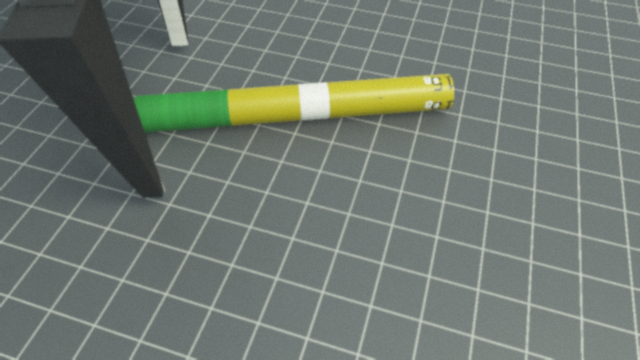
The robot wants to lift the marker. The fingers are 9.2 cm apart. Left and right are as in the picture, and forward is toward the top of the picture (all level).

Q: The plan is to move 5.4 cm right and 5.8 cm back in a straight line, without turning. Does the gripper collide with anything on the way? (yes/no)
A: yes
